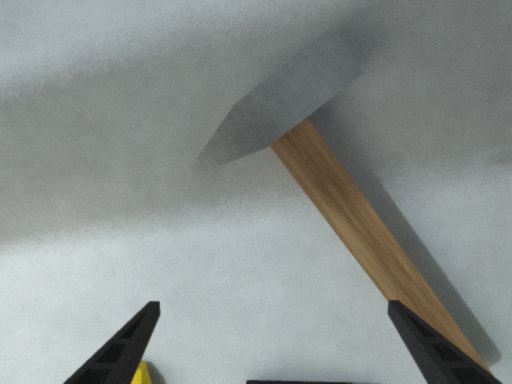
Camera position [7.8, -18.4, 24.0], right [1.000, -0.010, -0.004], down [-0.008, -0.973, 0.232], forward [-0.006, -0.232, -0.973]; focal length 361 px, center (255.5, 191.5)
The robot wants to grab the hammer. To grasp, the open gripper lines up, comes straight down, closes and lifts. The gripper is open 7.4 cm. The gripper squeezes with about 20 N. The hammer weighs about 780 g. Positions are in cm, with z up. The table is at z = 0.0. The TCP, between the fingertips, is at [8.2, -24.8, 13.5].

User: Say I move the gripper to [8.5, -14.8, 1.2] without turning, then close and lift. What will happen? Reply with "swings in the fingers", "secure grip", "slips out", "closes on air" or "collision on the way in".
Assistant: collision on the way in

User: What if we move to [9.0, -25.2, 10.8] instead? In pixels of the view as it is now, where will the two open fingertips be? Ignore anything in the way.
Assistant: [196, 279] and [381, 278]

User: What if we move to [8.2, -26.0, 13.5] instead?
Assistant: [162, 340] and [385, 340]
